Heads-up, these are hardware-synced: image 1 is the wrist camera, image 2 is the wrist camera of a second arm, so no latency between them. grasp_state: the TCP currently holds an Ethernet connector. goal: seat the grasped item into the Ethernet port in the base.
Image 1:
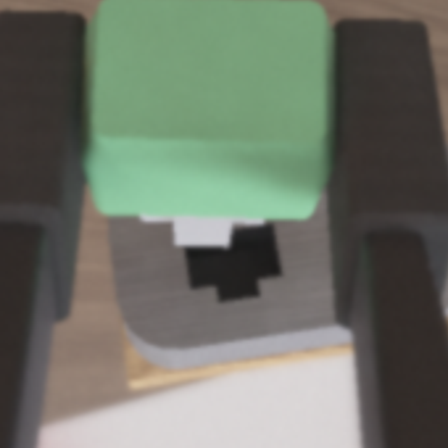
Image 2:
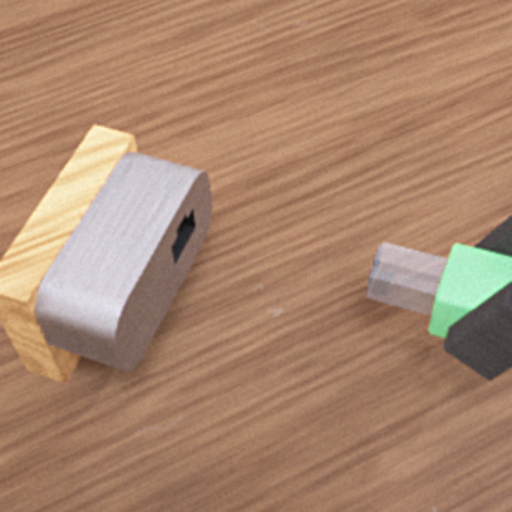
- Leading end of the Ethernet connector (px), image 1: (202, 188)
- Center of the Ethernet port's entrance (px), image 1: (232, 256)
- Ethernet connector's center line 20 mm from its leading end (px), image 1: (206, 131)
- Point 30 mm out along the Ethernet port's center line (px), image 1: (241, 197)
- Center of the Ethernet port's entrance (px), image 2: (183, 236)
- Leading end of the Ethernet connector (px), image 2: (374, 269)
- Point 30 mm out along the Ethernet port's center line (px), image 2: (305, 272)
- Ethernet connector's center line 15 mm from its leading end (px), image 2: (441, 287)
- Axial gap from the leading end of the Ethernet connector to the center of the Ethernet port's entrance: 45 mm
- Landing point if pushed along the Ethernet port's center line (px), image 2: (191, 216)
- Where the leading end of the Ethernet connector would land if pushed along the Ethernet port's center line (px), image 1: (199, 278)

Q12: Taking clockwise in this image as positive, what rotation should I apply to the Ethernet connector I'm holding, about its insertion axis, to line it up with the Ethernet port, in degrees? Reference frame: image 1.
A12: -10°

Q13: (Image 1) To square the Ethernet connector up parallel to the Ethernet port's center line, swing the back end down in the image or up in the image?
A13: Up

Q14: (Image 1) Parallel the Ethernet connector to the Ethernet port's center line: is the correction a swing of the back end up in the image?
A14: Yes

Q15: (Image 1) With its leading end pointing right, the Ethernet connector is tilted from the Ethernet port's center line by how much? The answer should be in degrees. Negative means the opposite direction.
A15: 0

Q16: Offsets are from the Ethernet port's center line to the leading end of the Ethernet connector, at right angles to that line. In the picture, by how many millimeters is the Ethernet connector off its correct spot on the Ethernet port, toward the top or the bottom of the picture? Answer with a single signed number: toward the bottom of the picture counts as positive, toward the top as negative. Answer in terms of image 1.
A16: +3 mm

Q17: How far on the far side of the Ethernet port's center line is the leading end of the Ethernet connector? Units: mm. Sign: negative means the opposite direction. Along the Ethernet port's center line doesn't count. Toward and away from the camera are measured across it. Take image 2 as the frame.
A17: +1

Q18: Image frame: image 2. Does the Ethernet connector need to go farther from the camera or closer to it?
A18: Closer to the camera, by 1 mm.
